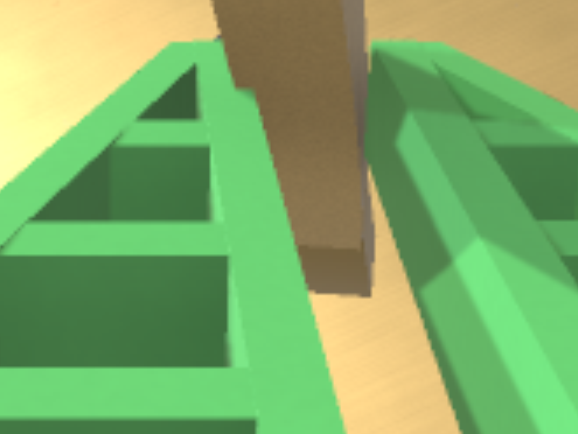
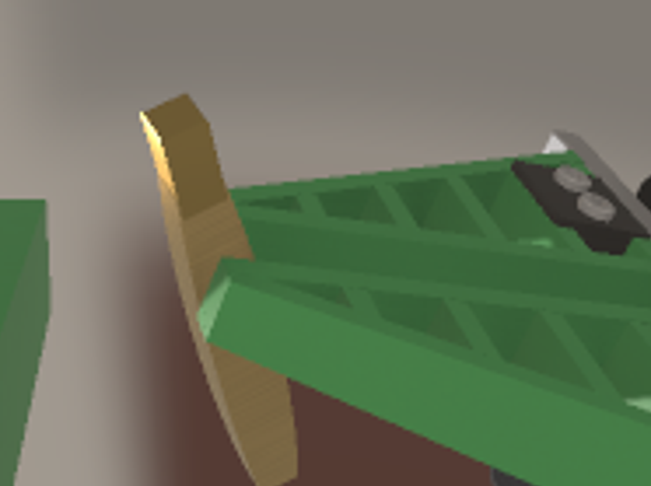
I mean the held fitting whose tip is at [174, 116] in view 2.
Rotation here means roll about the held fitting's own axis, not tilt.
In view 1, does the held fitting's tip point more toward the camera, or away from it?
away
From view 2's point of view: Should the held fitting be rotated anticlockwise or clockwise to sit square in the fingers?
clockwise
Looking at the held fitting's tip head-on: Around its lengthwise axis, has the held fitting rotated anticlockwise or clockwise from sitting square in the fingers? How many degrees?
10.4° anticlockwise
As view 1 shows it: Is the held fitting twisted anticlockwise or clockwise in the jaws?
clockwise
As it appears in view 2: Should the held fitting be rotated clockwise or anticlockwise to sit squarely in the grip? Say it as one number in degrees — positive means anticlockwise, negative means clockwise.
-10.4
